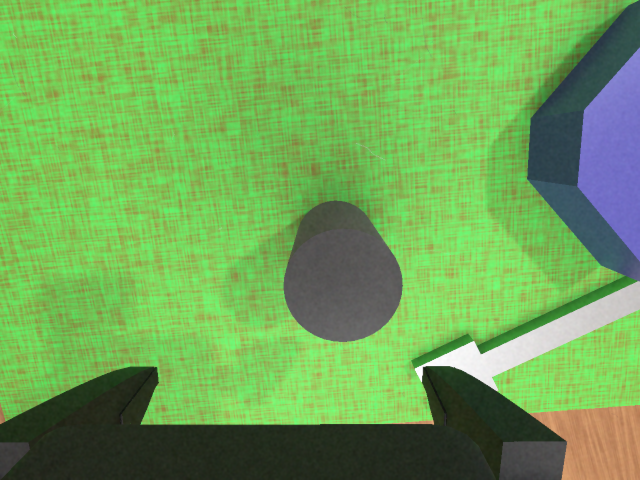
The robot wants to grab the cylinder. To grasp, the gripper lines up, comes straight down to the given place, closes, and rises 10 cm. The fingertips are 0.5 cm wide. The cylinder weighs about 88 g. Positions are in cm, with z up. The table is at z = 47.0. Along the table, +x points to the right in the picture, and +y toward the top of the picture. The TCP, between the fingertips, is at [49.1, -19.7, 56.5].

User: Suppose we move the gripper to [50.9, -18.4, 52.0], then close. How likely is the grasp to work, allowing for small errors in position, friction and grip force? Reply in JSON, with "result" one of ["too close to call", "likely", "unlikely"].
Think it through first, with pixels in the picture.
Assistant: Open fingertips: [242, 286] and [440, 286]
Their height above the table: 5.0 cm
Way in: clear.
The fingers overlap it by 2.5 cm from their tips.
Width at the pads: 3.9 cm
Once gripped, the pads press on it head-on.
Weight: about 88 g
Center of mass: [338, 258], 0.9 cm horizontally from the middle of where it's gripped
The pads can hold that.
Answer: {"result": "likely"}
